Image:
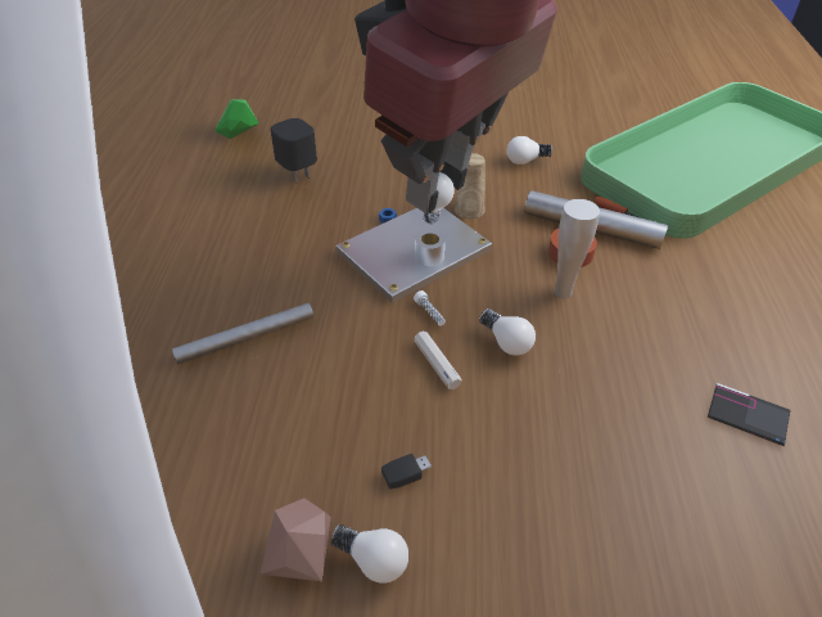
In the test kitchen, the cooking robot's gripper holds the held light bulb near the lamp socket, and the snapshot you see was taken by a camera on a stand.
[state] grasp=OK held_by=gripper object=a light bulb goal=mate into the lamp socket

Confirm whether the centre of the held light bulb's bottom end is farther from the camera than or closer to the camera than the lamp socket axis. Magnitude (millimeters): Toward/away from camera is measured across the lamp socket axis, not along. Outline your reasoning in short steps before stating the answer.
Lower end at [430, 218], lamp socket at [430, 239]
Gap along the axis ≈ 18.2 mm
Pushed straight in, it lands at [429, 238]
Its miss has a component of 0.4 px farther from the camera
Scale that way ≈ 0.86 px/mm
Offset = 0.4 / 0.86 = 0.5 mm
Answer: 0.5 mm farther
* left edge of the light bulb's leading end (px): [422, 217]
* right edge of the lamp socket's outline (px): [439, 239]
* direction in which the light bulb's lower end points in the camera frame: [-0.11, 0.60, 0.79]
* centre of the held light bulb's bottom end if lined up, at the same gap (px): [430, 218]
